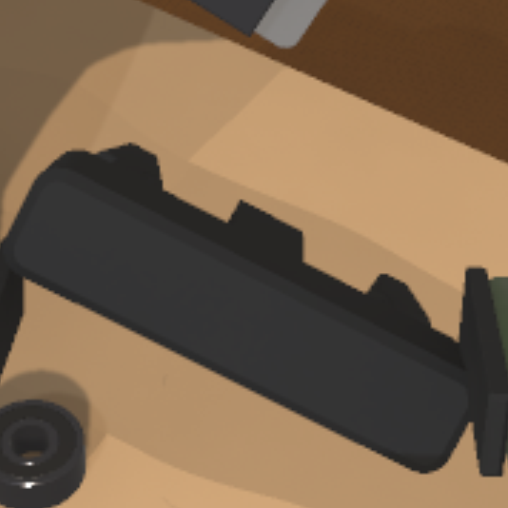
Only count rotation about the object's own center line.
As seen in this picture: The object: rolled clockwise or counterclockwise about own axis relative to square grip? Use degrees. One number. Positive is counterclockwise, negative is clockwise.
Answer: -24

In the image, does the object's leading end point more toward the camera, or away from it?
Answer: Away
